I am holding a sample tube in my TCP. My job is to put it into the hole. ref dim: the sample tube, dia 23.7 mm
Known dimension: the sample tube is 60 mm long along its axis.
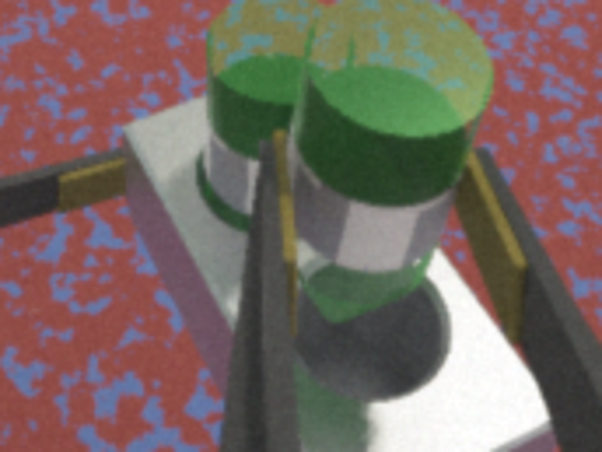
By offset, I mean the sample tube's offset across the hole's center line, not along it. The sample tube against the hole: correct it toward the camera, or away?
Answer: toward the camera

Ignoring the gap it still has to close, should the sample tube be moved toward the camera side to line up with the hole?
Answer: Yes

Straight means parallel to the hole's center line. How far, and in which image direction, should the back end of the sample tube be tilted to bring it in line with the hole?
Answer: 3.3° to the left

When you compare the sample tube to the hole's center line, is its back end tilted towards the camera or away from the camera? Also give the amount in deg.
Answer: 0.5° towards

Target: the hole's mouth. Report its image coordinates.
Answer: [366, 319]

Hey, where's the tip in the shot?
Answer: [336, 305]

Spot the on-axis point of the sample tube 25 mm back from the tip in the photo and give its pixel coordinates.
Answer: [358, 217]

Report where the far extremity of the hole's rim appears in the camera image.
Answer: [375, 254]

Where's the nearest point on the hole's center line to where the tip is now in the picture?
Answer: [366, 318]

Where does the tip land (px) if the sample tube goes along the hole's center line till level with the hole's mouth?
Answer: [335, 306]

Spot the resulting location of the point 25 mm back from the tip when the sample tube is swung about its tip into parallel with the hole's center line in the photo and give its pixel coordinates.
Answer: [348, 213]
